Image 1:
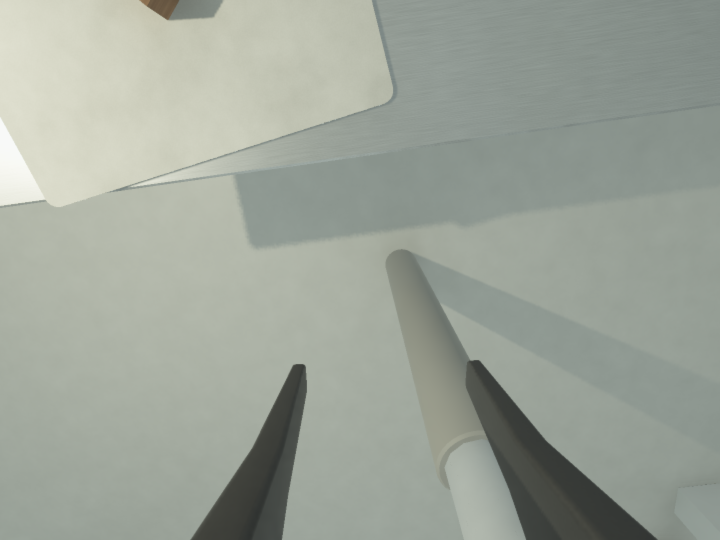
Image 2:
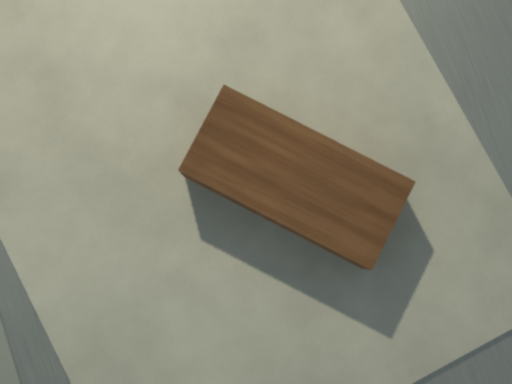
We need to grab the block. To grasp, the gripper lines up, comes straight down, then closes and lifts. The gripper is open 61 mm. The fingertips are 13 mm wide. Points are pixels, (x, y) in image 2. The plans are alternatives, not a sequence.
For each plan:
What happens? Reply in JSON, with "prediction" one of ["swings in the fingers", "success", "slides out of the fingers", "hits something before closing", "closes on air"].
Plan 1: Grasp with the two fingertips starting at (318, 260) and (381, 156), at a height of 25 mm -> {"prediction": "success"}
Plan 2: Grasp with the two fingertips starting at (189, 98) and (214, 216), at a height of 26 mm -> {"prediction": "slides out of the fingers"}
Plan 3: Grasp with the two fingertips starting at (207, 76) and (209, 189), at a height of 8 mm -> {"prediction": "hits something before closing"}
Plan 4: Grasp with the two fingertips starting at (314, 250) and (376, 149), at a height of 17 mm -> {"prediction": "success"}
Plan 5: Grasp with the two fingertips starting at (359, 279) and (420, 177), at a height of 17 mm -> {"prediction": "success"}
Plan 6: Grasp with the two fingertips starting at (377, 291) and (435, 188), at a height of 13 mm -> {"prediction": "closes on air"}
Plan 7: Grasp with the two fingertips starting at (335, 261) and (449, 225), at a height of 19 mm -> {"prediction": "hits something before closing"}
